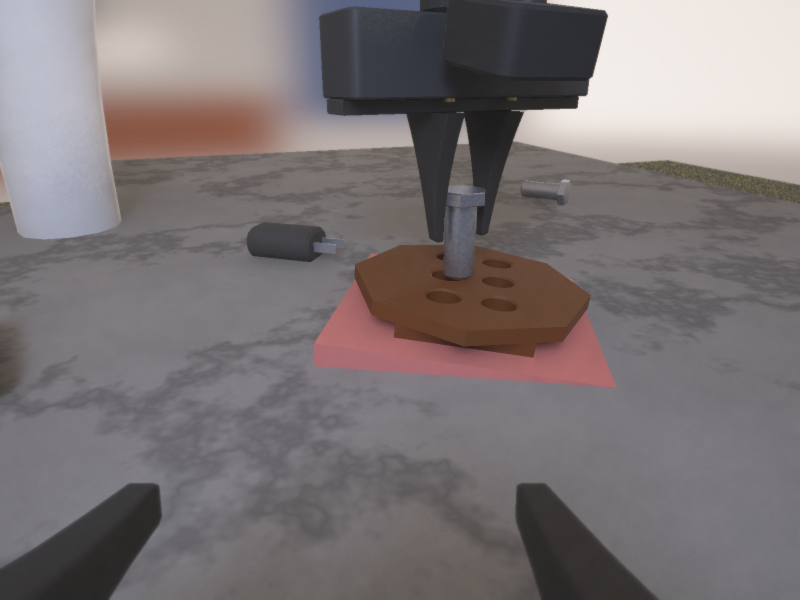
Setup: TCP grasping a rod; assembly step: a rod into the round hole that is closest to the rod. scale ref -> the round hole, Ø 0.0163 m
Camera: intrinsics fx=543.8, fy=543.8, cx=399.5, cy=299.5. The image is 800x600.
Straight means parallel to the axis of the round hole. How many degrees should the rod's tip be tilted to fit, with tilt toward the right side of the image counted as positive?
-5°
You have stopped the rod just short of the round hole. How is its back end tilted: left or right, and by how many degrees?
Left, 5°
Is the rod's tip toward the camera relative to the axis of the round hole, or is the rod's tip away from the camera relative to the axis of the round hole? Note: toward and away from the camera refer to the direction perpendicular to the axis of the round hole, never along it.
Toward
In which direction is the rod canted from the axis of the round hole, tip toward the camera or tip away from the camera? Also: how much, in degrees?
1 degree toward
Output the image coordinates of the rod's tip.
(458, 276)
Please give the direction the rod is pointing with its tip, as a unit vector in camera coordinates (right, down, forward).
[0.00, 0.93, 0.37]
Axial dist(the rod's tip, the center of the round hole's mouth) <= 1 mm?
Yes
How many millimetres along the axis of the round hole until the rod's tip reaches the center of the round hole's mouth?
0.7 mm
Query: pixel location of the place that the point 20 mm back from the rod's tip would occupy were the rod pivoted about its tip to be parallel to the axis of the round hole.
(463, 239)
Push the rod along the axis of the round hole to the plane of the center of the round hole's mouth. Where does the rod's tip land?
(458, 277)
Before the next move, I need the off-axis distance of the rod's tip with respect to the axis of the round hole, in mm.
6.3
